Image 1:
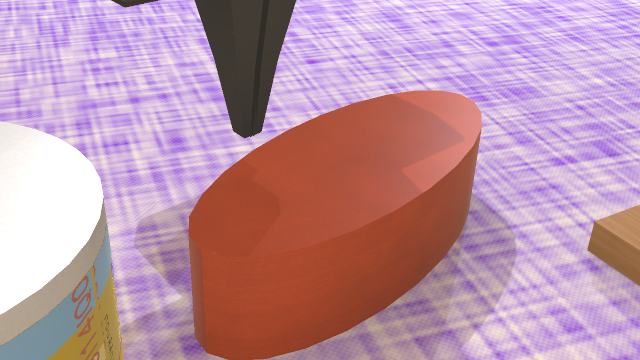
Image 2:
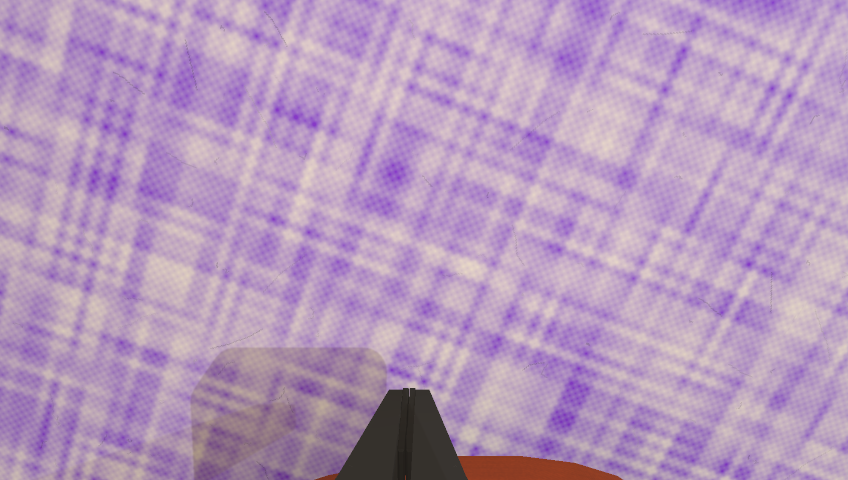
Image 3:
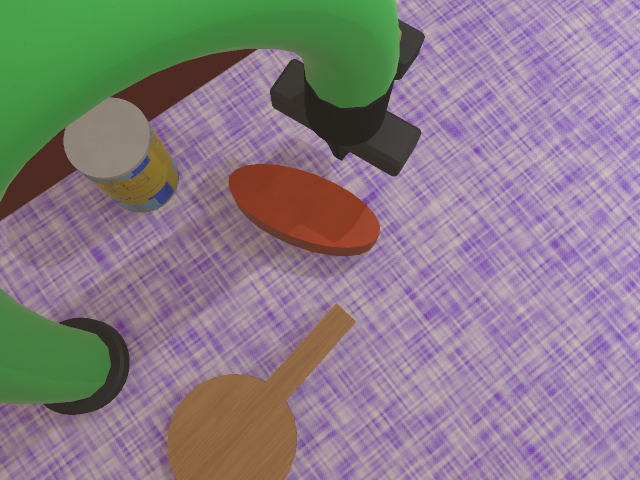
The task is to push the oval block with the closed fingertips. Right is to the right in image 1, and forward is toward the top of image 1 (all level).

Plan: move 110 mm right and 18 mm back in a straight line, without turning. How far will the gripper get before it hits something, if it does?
About 34 mm
